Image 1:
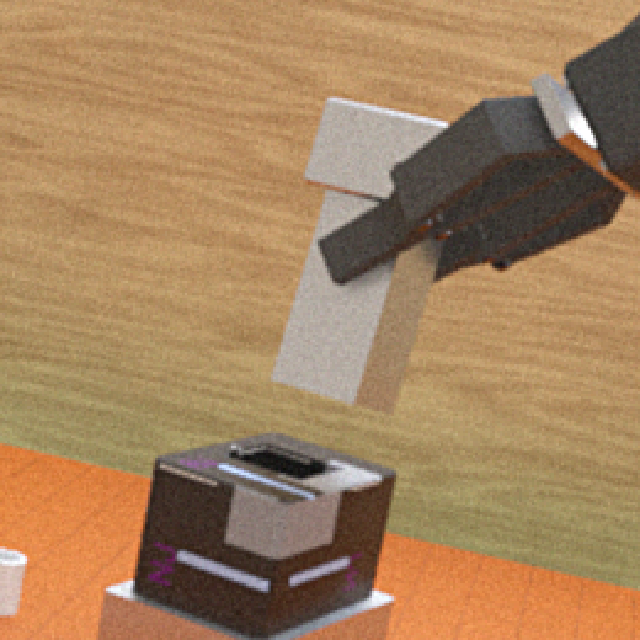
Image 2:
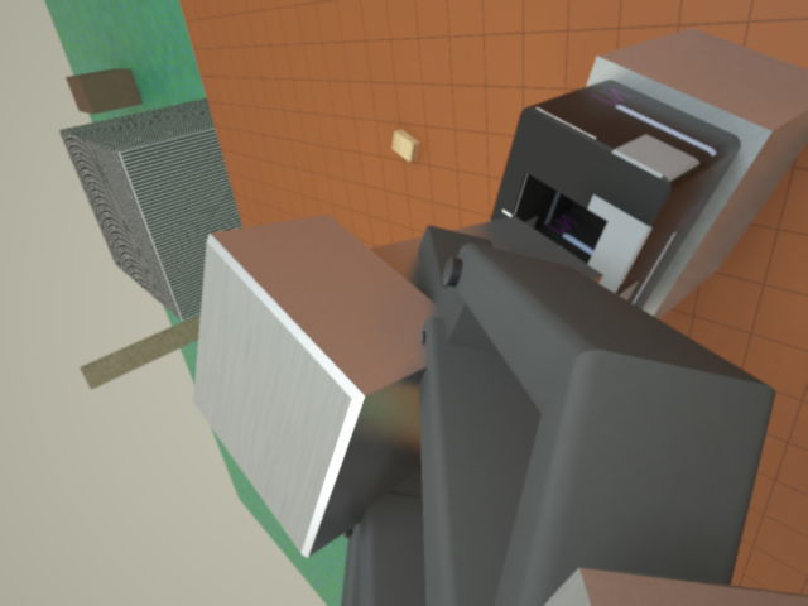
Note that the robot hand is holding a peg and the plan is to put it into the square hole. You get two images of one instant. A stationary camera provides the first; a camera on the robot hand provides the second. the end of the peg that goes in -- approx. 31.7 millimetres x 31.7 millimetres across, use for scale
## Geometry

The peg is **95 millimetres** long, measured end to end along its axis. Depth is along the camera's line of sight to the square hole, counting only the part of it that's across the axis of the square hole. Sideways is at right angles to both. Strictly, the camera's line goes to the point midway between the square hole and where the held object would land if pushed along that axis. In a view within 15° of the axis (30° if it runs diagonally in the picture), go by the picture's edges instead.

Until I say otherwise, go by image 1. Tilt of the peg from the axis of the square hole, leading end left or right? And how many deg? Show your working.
Leading end at [332, 397]
50 mm back along its center line: [375, 254]
If it were straight, that would be at [360, 251]
The difference has a component of 14.8 px right
At about 3.01 px/mm, that's 14.8 / 3.01 = 4.9 mm
Its rear end leans asin(4.9 / 50) = 6° that way, so its leading end points left
=> Left, 6°

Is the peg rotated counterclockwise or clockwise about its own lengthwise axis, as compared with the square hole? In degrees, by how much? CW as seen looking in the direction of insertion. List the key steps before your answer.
Across its leading end, its midline runs from [291, 385] to [373, 410]
Matched to the square hole, that would run from [291, 385] to [373, 410]
So it's rolled about 0°
=> 0°

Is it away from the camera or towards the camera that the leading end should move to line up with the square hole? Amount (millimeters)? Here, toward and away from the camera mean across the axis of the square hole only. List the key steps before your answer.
Image 1: leading end at [332, 397], square hole at [282, 461]
Image 2: leading end at [533, 288], square hole at [549, 236]
Let g be the gap along the axis, d the offset away from image 1's camera, and s the offset to the right in image 1
s ≈ 12.3 mm
In image 1 it looks 24.0 mm out along the axis: 0.97 g + 0.24 d = 24.0
In image 2 it looks 11.3 mm across the axis (down is positive): -0.87 d + 0.5 s = 11.3
Solving: g = 26.2 mm, d = -5.9 mm
=> Away, 5.9 mm

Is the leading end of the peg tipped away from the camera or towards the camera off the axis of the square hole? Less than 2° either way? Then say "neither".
Towards

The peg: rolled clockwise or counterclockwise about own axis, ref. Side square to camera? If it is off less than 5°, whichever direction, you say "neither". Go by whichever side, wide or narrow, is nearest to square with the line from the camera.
Clockwise

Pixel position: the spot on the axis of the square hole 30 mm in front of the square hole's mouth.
[298, 376]

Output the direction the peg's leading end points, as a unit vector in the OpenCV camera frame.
[-0.29, 0.96, 0.02]

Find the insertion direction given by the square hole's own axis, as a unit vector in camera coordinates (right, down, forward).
[-0.19, 0.96, 0.22]

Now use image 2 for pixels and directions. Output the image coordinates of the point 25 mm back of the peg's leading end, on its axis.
[483, 308]

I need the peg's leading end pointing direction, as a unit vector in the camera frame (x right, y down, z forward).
[0.70, -0.24, 0.67]

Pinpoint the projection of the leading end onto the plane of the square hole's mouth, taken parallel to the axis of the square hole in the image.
[582, 257]

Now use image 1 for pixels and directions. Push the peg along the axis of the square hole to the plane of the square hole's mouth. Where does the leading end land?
[317, 472]

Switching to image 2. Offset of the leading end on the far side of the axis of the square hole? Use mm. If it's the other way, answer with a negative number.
-7.2

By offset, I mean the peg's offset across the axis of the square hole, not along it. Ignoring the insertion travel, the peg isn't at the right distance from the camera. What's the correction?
Move it farther from the camera.
